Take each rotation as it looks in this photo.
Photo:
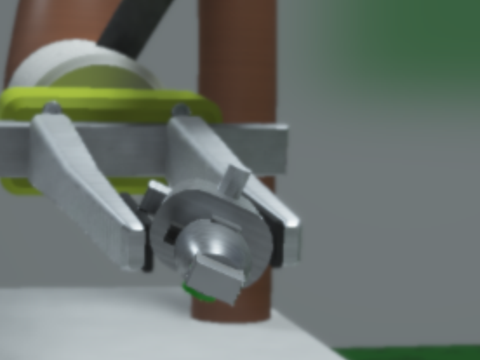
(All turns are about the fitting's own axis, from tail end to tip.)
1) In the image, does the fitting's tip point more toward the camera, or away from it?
Toward

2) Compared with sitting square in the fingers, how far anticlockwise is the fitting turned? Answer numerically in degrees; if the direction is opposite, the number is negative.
-22.6
